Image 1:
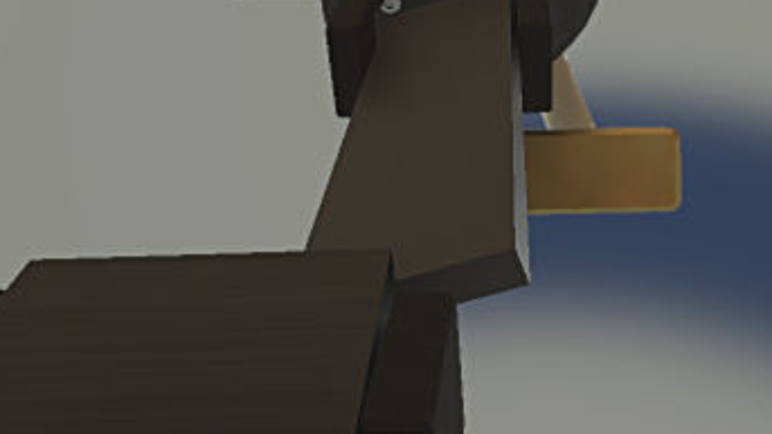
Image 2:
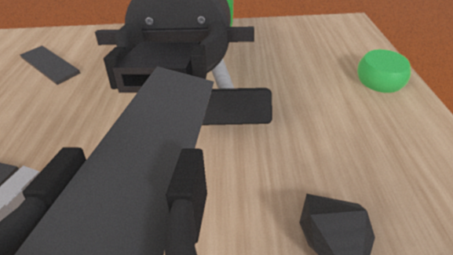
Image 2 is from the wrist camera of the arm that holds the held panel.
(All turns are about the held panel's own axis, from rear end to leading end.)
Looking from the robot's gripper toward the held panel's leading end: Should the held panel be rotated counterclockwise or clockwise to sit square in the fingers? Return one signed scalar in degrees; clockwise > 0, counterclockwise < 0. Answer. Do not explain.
-17
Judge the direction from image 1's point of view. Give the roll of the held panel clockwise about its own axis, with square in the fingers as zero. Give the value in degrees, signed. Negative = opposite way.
-17
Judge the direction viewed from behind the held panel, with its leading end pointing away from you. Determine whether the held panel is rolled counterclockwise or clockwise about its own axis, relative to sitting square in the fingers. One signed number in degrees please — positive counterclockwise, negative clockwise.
-17
